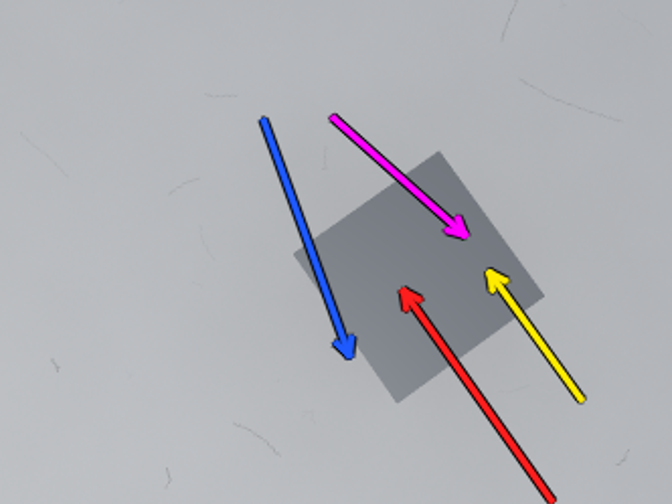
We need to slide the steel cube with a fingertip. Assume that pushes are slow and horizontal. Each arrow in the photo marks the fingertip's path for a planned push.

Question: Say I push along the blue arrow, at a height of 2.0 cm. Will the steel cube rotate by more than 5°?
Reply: Yes
